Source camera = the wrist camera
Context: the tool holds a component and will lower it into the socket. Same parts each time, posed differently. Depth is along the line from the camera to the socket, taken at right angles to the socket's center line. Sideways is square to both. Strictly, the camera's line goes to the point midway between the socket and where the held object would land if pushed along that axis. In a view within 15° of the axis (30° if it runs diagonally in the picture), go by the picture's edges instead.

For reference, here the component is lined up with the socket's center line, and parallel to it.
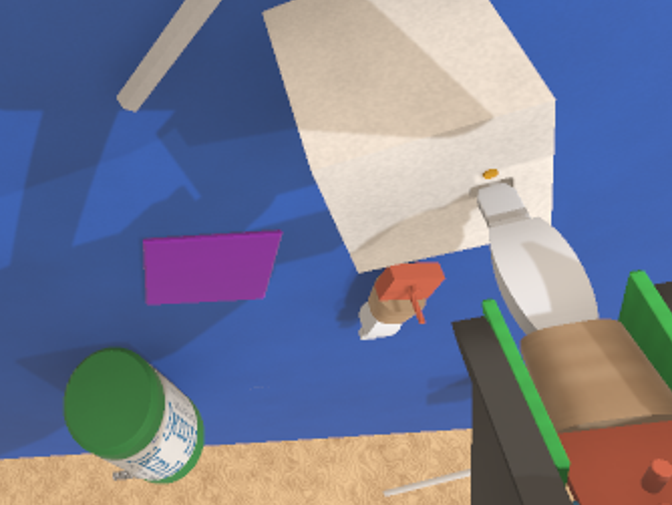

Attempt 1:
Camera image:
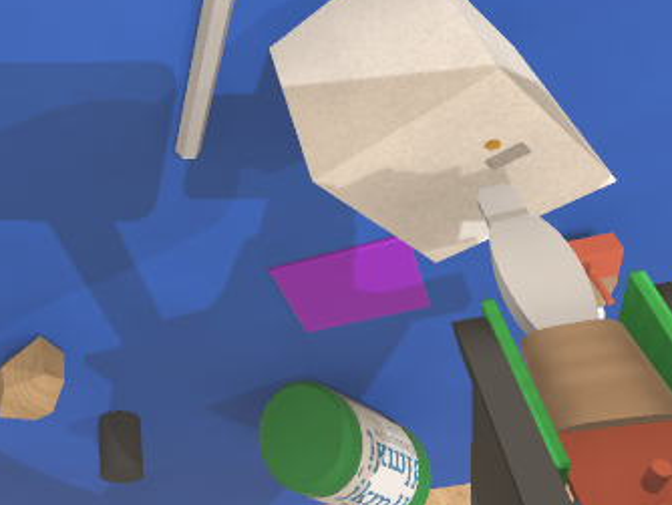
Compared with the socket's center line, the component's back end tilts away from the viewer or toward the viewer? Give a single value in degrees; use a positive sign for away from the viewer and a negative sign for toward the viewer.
5
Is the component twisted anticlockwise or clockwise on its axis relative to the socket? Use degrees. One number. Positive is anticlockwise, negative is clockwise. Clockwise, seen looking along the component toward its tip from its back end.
-23
